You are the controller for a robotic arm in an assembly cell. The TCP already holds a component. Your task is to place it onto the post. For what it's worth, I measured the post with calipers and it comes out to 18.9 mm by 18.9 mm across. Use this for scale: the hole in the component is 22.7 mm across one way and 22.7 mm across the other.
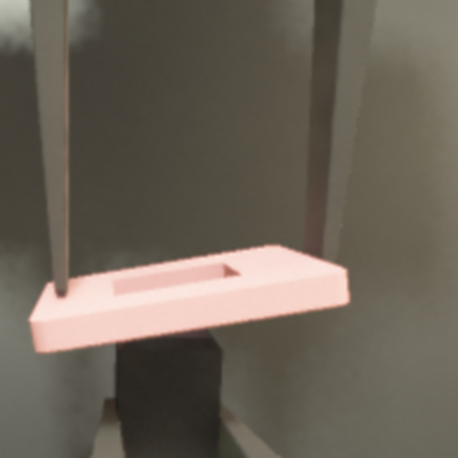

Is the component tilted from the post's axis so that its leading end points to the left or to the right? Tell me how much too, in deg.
10° right

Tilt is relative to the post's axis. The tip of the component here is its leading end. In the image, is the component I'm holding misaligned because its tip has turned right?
Yes

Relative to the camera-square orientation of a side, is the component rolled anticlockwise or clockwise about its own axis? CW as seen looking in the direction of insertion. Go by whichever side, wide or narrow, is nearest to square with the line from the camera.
anticlockwise

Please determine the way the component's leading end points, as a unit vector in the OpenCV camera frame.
[0.16, 0.96, 0.22]

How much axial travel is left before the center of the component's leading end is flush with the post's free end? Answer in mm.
4.9 mm

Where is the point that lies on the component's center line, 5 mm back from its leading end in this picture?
[172, 279]

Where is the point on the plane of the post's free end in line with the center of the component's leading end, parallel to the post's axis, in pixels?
[175, 330]

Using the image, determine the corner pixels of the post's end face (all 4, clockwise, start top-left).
[125, 321], [199, 321], [210, 337], [129, 337]

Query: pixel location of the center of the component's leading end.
[176, 305]

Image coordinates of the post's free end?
[166, 328]

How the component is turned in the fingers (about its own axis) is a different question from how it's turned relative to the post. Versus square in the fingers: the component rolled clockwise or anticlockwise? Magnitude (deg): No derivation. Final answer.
0°

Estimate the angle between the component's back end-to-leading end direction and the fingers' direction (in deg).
10

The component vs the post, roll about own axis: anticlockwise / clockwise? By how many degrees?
1° clockwise
